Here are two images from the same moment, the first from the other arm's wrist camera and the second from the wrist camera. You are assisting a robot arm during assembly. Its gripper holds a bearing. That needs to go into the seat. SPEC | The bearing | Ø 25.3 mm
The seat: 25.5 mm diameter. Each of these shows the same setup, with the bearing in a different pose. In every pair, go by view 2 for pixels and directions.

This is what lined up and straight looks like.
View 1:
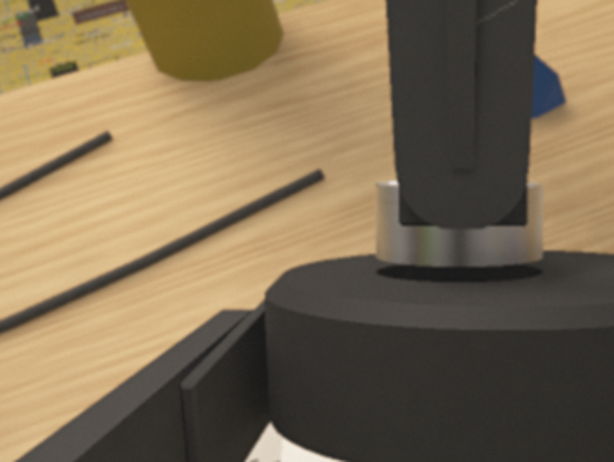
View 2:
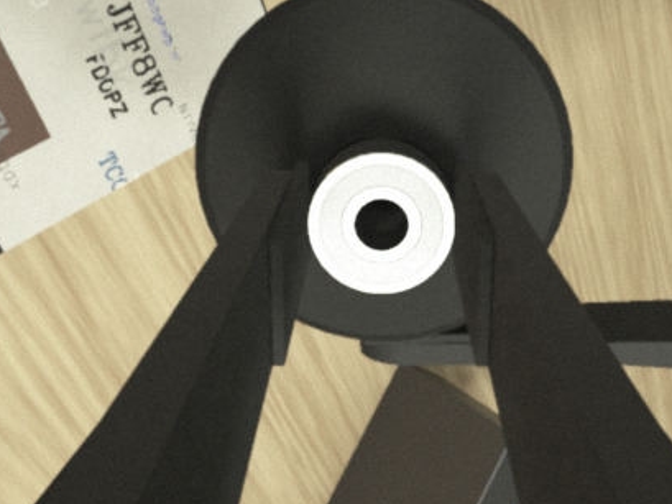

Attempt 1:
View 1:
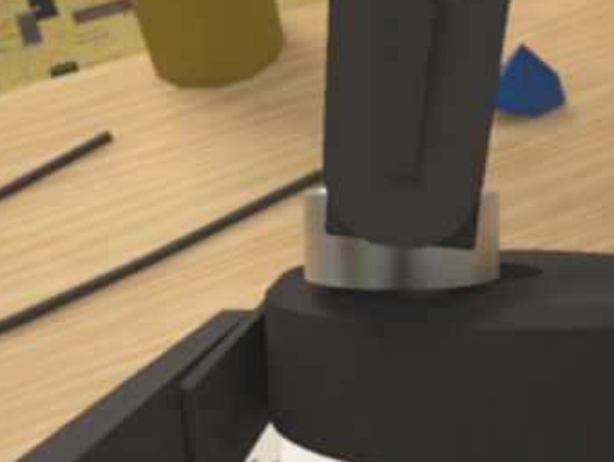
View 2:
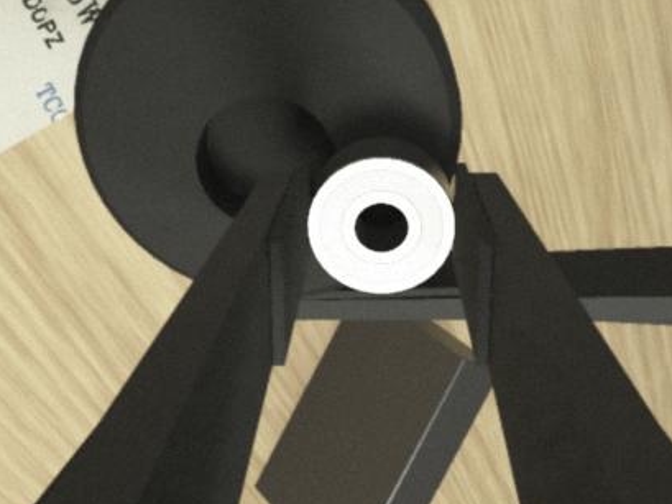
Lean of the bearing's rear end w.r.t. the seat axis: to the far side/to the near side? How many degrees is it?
0°

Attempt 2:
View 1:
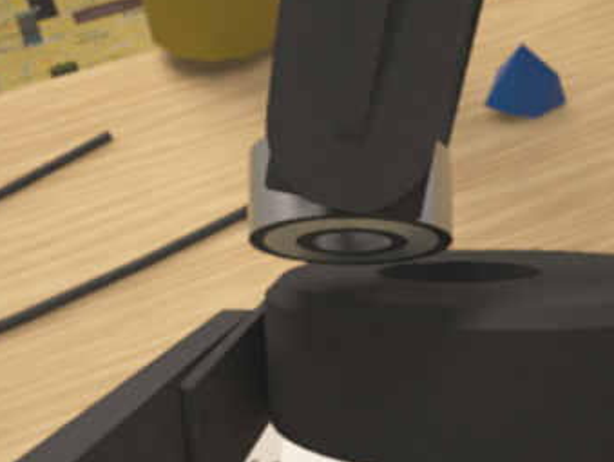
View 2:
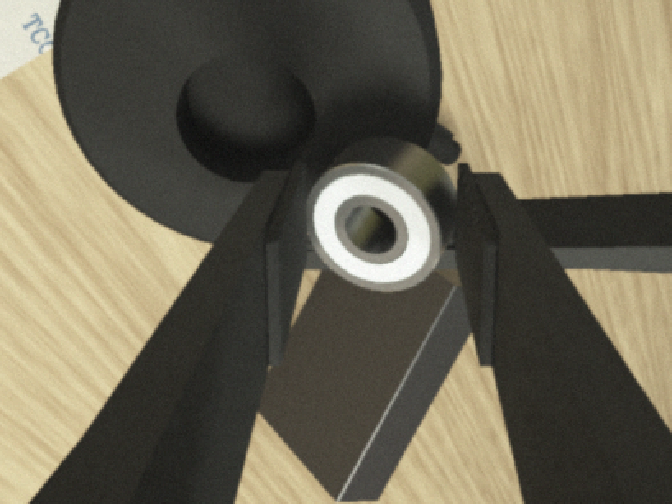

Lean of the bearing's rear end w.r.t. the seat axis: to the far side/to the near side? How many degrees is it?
Far side, 6°

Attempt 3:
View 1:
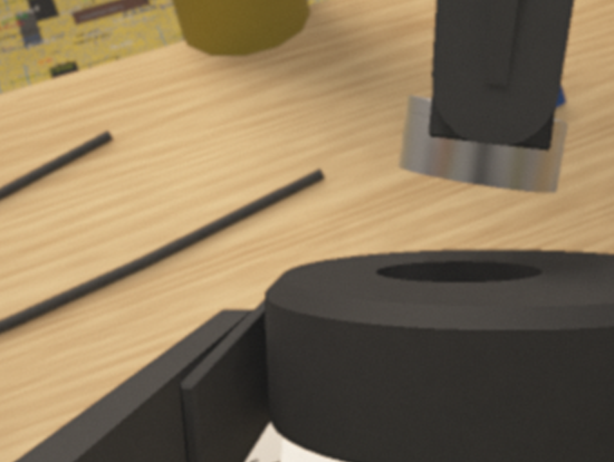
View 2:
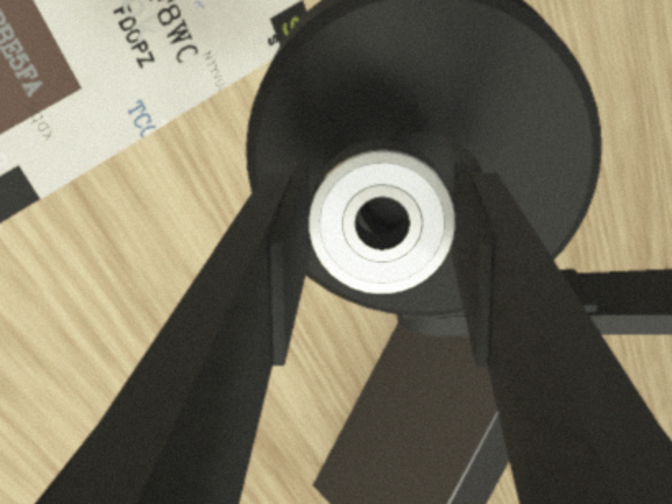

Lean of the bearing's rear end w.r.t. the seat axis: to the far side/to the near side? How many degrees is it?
Near side, 9°

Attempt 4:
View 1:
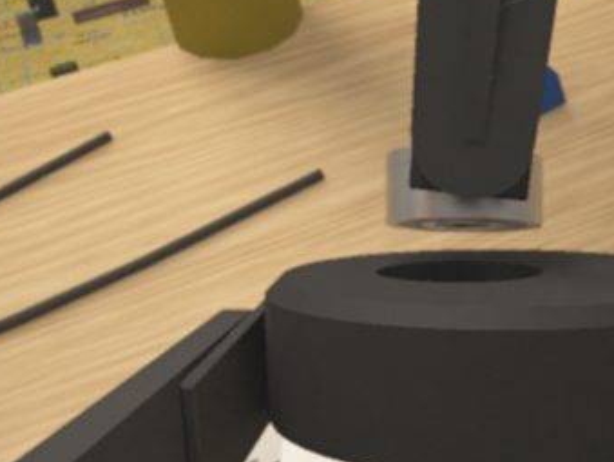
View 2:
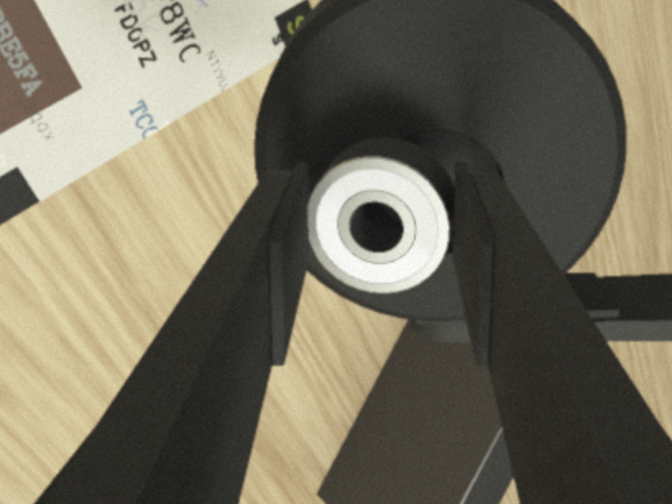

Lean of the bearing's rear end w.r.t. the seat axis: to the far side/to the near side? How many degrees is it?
Near side, 1°
